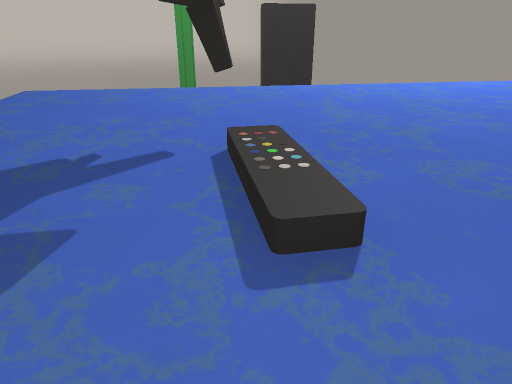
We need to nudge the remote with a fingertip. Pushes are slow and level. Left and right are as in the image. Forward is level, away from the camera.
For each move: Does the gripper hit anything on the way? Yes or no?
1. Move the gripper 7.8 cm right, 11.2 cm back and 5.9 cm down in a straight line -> Yes
